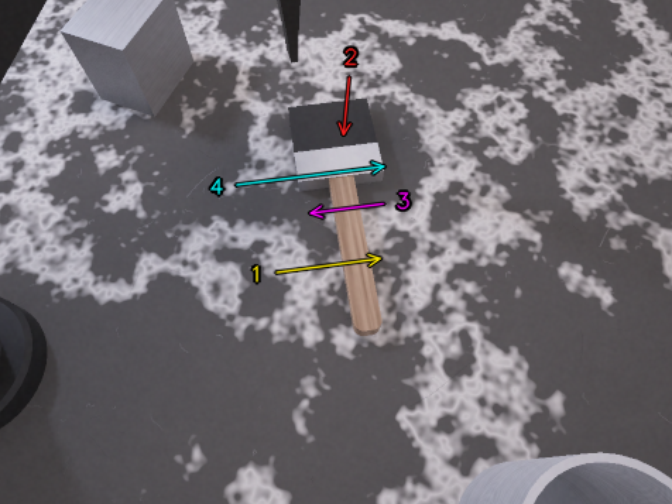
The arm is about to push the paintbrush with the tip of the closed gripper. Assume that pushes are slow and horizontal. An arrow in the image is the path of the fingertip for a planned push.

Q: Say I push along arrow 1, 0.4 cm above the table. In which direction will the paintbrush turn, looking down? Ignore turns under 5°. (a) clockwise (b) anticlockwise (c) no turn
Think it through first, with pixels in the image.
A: The push goes from [276, 272] to [379, 258].
In the image, it goes mostly right.
The center of mass is at [340, 178].
The push's line passes below the center of mass.
Pushing right, below the center of mass, turns it counterclockwise.
Answer: b
